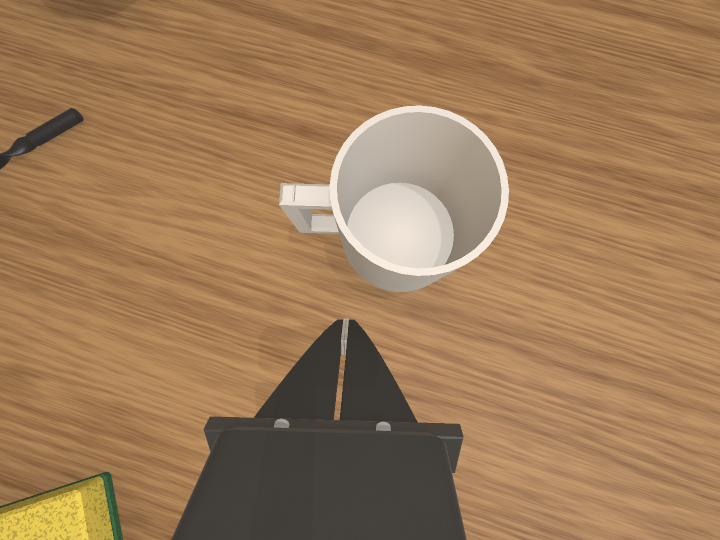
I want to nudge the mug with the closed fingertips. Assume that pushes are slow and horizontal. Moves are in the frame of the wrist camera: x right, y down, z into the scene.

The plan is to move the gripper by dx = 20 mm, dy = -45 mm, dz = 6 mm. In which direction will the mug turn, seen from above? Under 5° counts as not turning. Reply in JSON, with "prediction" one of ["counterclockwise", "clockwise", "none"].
{"prediction": "none"}

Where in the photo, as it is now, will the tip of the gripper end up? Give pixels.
[382, 244]
